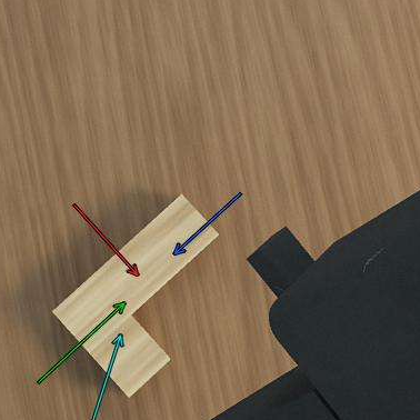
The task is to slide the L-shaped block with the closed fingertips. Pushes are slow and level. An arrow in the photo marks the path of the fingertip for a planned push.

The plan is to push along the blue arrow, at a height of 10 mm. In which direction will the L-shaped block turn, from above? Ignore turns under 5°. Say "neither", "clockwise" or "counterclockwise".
neither
